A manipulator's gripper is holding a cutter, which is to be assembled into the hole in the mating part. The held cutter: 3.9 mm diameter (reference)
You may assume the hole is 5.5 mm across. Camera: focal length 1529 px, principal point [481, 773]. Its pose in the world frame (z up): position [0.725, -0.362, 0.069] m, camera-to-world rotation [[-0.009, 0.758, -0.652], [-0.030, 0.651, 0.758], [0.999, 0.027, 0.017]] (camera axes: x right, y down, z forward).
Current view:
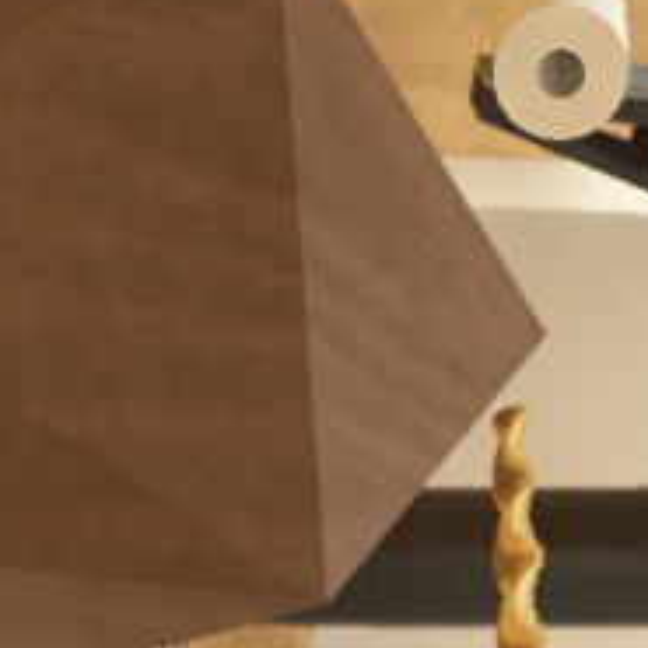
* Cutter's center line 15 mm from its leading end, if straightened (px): [511, 526]
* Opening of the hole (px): [560, 74]
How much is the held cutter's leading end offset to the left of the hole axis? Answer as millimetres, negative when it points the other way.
5.2
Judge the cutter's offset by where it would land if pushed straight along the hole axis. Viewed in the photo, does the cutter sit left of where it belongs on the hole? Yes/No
Yes
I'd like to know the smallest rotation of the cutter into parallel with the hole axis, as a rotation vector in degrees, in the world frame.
[0, 2, 0]
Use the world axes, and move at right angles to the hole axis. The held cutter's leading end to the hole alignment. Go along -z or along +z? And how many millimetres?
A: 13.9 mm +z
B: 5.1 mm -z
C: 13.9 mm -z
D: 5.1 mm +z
D
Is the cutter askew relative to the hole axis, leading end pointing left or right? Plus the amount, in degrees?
2° left
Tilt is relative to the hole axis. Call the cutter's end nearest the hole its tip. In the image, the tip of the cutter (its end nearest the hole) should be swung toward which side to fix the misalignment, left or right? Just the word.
right
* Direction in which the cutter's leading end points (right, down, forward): [-0.01, -0.76, 0.65]
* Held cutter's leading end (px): [512, 414]
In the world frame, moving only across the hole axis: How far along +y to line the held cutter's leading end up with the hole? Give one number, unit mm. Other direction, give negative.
-1.7
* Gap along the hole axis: 61.3 mm
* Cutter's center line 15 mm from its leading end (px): [517, 526]
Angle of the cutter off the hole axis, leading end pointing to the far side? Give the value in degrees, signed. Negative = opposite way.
0
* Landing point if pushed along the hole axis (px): [515, 87]
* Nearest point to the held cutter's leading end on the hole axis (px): [572, 400]
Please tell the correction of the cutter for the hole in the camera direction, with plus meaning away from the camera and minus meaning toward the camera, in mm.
-1.3 mm
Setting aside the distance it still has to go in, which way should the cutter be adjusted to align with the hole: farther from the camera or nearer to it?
Nearer
